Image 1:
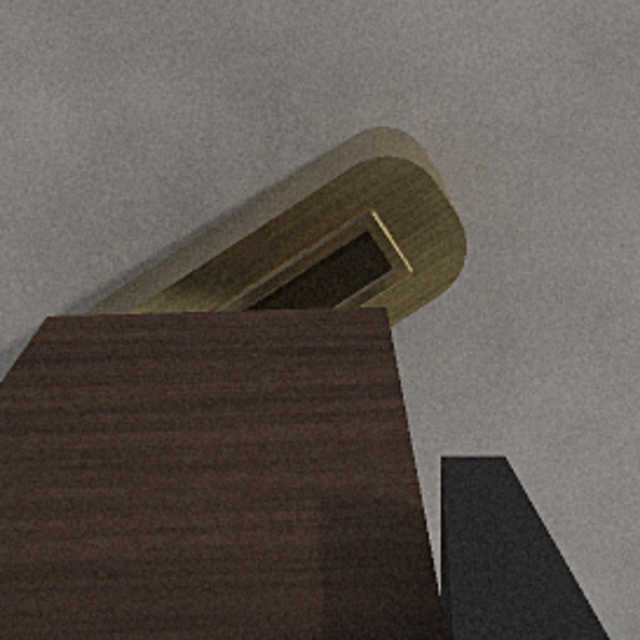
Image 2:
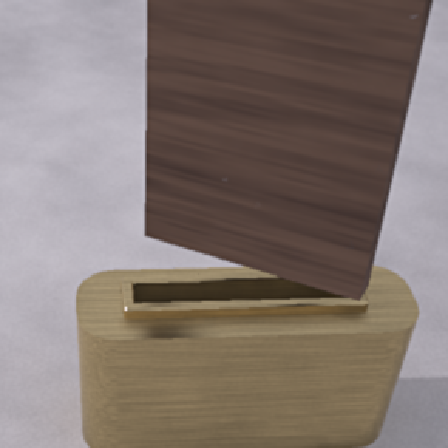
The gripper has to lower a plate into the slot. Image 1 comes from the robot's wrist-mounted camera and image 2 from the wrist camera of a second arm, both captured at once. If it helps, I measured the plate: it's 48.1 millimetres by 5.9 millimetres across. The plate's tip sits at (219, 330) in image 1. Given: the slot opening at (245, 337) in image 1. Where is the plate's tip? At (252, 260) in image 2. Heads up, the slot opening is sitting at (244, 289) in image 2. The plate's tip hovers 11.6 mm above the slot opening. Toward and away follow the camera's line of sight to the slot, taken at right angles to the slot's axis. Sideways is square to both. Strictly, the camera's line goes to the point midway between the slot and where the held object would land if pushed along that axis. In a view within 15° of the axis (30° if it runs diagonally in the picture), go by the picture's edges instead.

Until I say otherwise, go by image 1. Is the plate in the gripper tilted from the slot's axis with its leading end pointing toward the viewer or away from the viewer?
Toward
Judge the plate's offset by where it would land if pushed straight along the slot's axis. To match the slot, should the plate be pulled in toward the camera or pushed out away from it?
Pushed out
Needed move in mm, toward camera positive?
-3 mm
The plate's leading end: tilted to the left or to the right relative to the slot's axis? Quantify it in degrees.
3° left
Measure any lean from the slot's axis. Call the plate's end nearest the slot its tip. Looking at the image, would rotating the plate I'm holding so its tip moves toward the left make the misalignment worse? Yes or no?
Yes
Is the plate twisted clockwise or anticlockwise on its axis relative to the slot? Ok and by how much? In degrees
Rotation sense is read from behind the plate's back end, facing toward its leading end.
33° clockwise
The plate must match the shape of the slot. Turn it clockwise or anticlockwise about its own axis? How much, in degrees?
33° anticlockwise
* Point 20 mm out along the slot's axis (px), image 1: (231, 381)
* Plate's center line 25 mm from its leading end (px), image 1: (202, 399)
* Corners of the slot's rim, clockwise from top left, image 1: (98, 406), (367, 230), (393, 269), (124, 443)
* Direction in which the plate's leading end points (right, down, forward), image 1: [-0.07, -0.12, 0.99]
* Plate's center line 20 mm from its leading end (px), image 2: (262, 173)
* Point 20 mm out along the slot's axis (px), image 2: (254, 212)
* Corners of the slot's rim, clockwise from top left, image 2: (132, 281), (348, 276), (356, 296), (134, 302)
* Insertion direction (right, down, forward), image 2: [-0.03, 0.71, 0.70]
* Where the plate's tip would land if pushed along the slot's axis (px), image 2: (246, 304)
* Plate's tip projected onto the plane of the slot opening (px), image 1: (228, 308)
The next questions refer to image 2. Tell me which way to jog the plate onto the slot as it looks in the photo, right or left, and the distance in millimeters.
Left, 1 millimeter
